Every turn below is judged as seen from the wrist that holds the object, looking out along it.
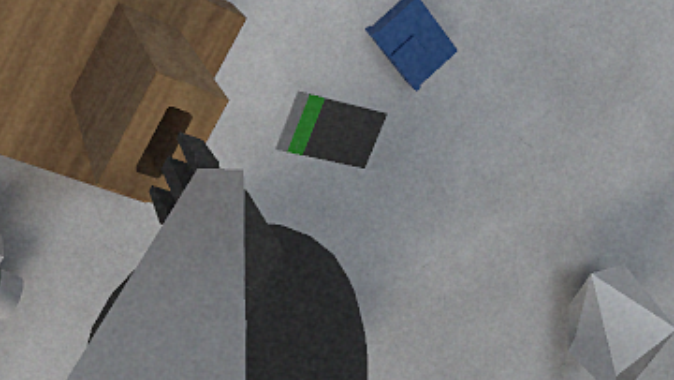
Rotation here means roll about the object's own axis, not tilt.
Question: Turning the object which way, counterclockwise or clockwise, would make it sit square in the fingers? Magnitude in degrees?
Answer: counterclockwise, 28.9°
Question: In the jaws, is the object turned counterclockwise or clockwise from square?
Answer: clockwise
